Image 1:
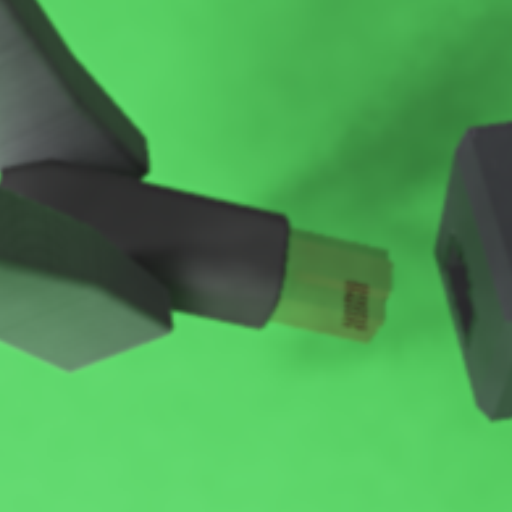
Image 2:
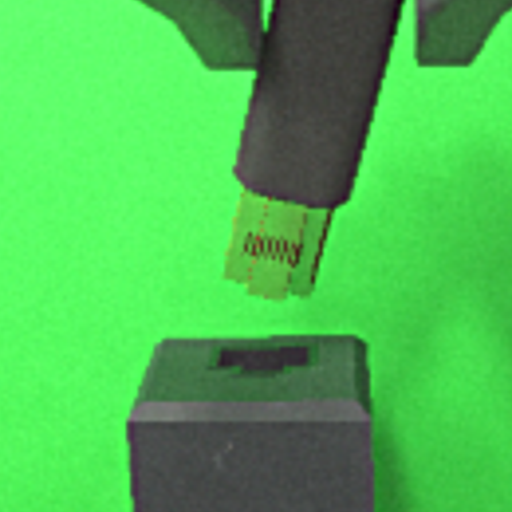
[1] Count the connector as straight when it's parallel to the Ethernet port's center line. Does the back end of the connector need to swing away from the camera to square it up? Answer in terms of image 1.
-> Yes

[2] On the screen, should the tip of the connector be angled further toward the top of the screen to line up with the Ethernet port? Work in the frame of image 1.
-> Yes

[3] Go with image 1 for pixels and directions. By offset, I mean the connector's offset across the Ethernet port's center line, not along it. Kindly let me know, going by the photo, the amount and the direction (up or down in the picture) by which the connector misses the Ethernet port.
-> Up, 1 mm

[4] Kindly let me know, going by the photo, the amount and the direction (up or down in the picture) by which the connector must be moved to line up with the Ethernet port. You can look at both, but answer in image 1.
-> Down, 1 mm

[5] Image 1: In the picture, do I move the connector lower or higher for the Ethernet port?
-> Move it lower in the picture.
